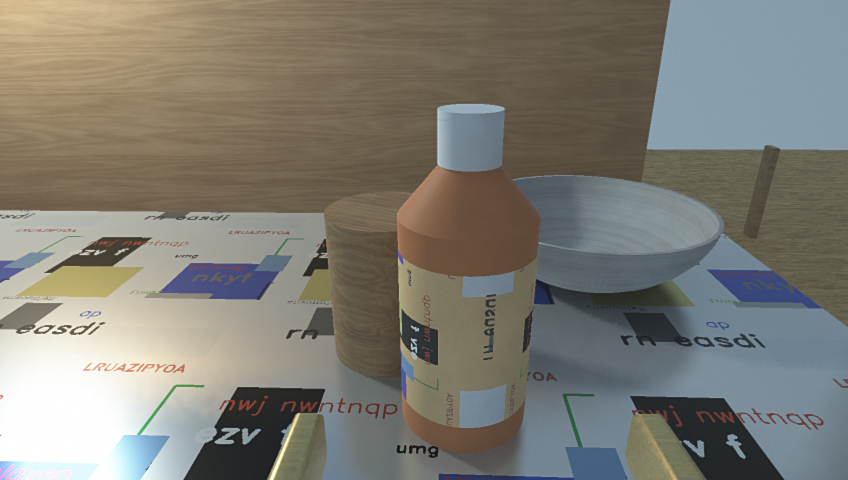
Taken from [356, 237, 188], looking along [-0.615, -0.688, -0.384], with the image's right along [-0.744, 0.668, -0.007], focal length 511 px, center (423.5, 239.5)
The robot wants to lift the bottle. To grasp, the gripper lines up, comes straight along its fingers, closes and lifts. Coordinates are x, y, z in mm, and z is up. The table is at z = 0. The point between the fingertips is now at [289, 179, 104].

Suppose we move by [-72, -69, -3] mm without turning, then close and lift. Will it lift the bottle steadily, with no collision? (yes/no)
no
